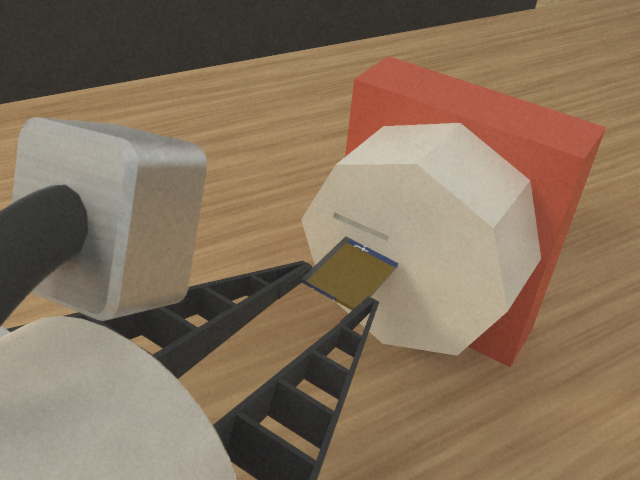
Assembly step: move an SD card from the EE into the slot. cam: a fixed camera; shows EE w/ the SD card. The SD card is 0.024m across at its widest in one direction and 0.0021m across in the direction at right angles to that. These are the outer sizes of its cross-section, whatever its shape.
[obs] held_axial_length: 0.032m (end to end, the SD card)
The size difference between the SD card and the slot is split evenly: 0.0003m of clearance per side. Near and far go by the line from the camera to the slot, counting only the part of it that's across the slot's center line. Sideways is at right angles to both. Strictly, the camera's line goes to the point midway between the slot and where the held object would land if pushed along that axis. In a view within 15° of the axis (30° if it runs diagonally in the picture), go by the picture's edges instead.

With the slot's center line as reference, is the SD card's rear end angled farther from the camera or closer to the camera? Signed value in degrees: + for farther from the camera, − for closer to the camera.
0

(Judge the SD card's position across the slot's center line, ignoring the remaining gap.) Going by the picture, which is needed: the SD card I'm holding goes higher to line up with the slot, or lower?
higher

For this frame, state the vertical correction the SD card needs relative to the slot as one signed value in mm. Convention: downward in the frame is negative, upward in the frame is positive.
+9.8 mm

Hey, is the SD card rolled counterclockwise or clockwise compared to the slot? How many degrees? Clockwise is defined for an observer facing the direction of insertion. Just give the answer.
Clockwise, 4°

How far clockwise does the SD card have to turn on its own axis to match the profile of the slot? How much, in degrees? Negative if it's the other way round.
-4

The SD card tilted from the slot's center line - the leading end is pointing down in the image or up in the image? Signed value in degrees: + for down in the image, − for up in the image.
0

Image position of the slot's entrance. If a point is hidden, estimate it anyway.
(360, 226)

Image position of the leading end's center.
(371, 251)

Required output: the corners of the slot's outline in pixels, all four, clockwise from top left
(334, 212), (388, 236), (387, 241), (333, 217)

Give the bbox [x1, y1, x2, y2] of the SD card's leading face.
[345, 235, 398, 267]

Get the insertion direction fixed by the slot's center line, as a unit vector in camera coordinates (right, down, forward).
[0.53, -0.49, 0.69]

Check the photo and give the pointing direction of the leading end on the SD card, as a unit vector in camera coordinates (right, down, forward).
[0.53, -0.49, 0.69]

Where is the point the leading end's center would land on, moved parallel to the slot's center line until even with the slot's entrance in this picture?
(374, 248)

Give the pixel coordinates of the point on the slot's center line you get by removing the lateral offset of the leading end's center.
(358, 229)
